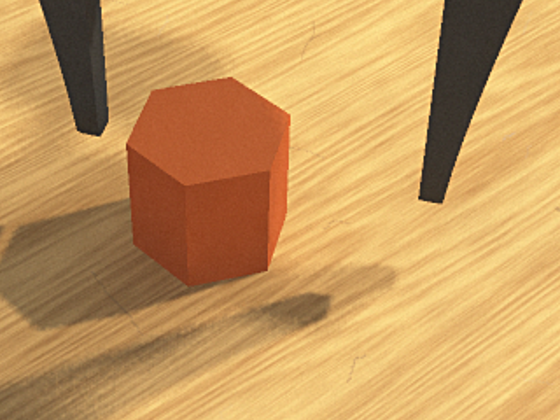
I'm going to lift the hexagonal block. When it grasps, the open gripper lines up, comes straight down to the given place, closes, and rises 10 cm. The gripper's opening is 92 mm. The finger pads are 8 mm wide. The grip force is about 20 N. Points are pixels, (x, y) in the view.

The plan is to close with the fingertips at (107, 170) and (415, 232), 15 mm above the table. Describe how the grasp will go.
It's held firmly, and lifts cleanly.
